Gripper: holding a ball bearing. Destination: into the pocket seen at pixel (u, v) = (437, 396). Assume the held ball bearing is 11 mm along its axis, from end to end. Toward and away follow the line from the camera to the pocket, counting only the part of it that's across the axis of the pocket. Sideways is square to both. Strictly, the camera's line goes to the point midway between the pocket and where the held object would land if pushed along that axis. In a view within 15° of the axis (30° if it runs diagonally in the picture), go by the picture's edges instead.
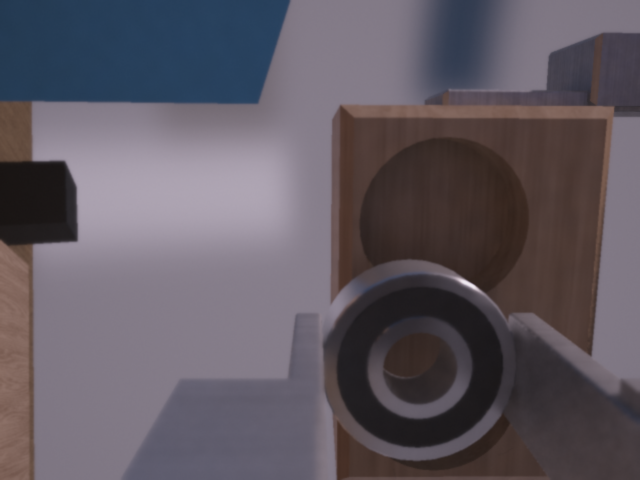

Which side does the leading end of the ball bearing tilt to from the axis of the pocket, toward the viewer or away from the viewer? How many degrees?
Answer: 1.5° away
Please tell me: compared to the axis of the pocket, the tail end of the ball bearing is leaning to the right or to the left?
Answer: Right
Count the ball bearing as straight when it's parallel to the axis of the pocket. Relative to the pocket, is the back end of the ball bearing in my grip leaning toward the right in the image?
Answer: Yes
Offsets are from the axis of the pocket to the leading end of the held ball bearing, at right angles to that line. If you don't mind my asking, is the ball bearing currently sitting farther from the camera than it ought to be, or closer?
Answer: closer
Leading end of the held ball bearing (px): (407, 345)
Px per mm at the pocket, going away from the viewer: 4.8
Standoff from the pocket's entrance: 8.1 mm
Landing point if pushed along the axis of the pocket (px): (400, 330)
